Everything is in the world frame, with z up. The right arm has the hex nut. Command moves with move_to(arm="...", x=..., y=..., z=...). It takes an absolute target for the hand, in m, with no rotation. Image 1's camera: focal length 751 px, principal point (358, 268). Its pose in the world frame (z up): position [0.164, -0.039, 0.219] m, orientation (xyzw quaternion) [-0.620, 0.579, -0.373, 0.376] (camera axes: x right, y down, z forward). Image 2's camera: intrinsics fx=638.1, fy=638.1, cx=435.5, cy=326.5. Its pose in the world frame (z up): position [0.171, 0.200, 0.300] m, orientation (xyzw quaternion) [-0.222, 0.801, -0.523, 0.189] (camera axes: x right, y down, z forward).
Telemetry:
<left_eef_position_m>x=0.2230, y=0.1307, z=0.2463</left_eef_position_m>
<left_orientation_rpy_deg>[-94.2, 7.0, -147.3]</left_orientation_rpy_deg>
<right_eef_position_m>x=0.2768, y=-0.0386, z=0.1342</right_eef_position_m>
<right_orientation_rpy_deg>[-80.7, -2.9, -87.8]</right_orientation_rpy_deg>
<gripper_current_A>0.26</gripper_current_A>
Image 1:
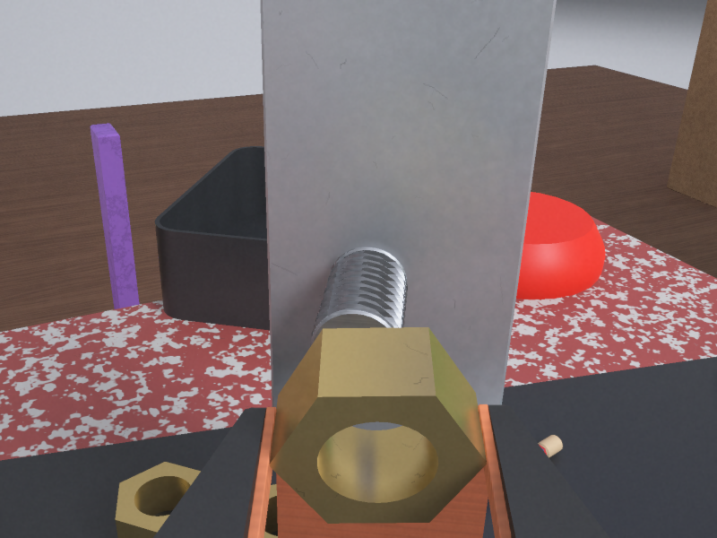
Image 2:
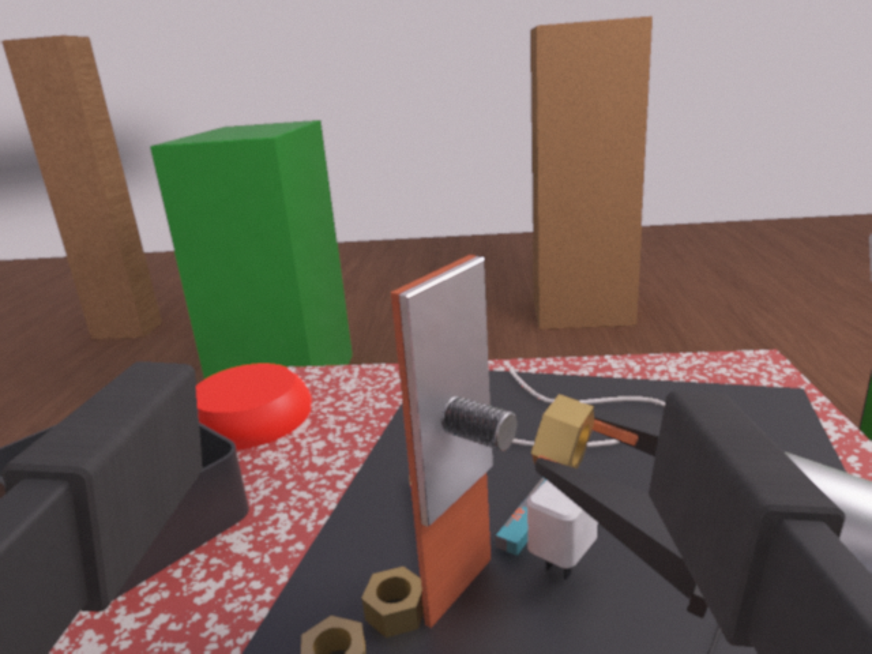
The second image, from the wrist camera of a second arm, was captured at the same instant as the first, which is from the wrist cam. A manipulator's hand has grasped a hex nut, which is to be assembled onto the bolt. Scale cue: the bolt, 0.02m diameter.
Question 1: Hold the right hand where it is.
move_to(arm="right", x=0.2768, y=-0.0386, z=0.1342)
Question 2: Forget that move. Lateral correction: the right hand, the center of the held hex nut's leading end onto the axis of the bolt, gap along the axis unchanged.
move_to(arm="right", x=0.2771, y=-0.0327, z=0.1315)
